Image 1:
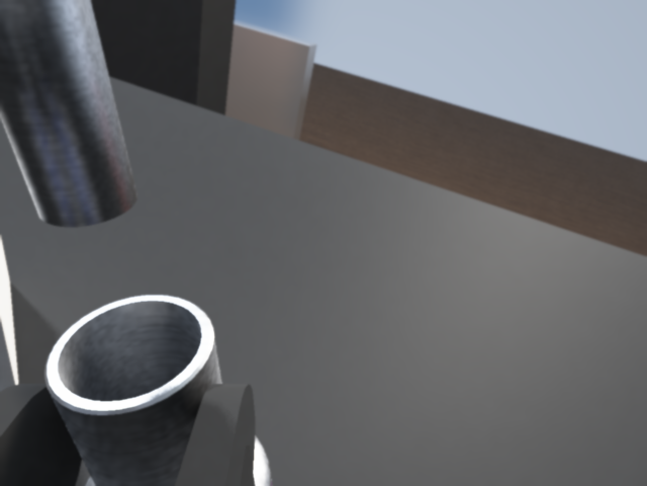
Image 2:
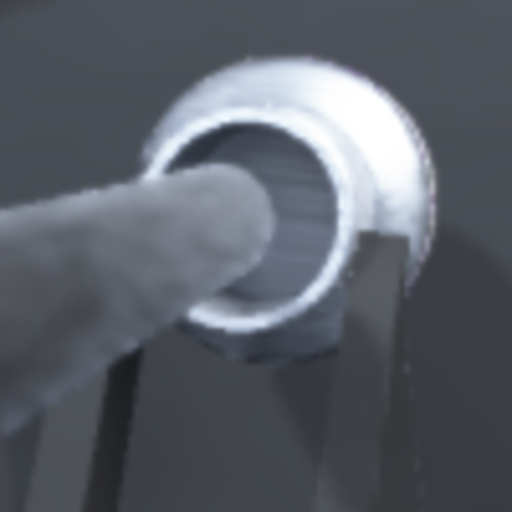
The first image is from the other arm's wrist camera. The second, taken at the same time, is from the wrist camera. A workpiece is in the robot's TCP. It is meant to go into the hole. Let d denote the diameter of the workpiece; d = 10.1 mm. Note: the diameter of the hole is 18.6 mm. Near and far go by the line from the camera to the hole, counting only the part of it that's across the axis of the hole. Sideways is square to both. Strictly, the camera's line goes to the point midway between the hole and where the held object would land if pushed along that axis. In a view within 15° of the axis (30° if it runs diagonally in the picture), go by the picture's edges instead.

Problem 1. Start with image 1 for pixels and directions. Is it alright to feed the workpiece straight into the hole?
Yes. It's lined up and straight, so push it straight in.
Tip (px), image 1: [89, 202]
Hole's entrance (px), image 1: [132, 344]
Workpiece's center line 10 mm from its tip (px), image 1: [61, 114]
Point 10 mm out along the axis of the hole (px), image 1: [115, 288]
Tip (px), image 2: [216, 223]
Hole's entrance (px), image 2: [243, 217]
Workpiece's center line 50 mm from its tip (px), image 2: [126, 262]
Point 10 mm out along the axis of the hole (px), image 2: [231, 221]
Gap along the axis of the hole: 22.0 mm
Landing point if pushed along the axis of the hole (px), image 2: [243, 215]
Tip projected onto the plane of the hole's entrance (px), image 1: [133, 343]

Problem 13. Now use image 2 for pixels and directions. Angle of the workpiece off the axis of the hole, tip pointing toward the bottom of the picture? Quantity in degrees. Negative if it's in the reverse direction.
-1.1
